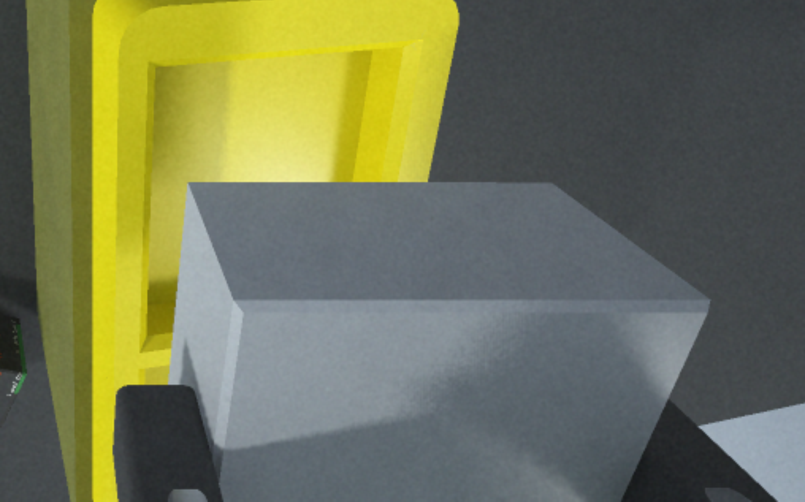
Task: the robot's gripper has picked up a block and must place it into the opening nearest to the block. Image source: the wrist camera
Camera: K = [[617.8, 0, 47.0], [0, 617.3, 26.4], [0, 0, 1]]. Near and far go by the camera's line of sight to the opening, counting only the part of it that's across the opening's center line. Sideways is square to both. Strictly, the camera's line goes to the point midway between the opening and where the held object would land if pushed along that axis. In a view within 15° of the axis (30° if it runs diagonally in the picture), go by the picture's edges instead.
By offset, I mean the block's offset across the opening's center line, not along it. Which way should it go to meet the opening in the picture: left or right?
Right
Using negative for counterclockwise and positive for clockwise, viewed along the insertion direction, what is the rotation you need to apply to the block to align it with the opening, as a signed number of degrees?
-2°
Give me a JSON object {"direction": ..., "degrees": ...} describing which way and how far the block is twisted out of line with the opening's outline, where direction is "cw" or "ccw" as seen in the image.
{"direction": "cw", "degrees": 2}
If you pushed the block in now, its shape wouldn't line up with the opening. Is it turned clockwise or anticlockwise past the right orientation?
It's turned clockwise past it.
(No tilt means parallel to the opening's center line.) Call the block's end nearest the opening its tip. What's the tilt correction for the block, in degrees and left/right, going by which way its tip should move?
7° left
